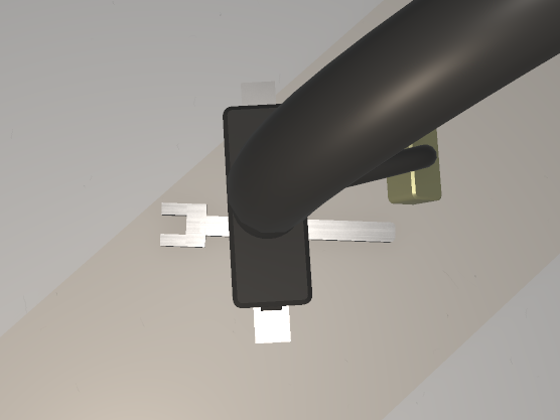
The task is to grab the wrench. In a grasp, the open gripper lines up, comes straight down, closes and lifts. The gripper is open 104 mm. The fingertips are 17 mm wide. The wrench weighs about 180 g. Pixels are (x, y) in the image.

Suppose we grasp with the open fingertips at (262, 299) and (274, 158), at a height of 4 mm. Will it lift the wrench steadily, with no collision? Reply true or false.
true
